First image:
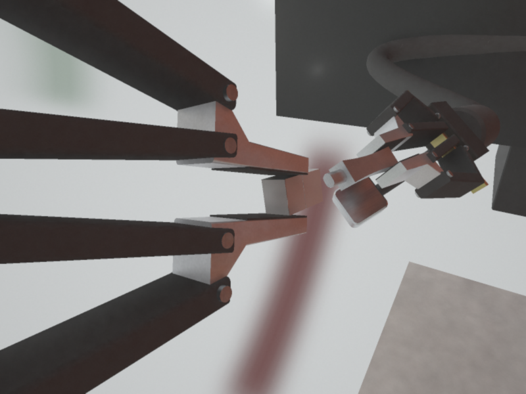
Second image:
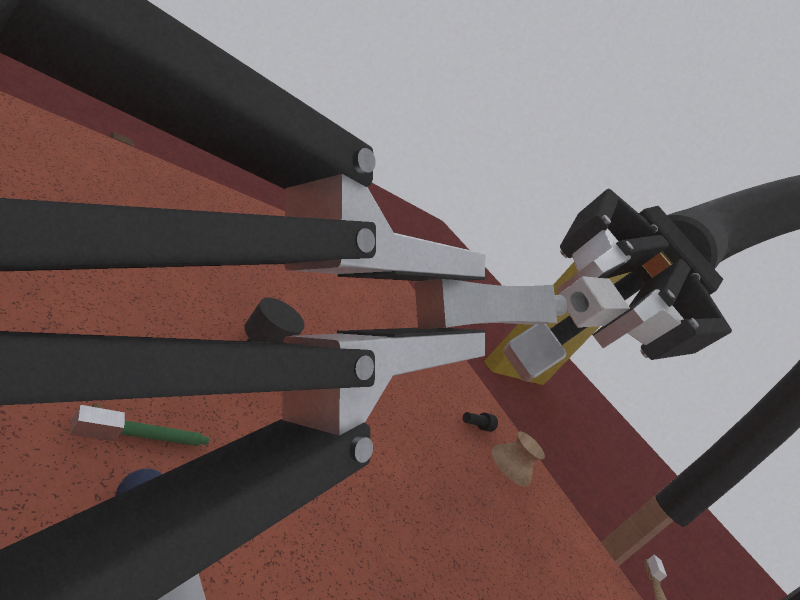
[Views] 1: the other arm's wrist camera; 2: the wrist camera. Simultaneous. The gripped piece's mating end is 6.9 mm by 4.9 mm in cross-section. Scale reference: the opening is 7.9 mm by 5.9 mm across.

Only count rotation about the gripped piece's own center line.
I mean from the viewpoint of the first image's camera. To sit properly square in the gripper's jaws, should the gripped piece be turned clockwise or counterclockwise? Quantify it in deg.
6.1 degrees counterclockwise
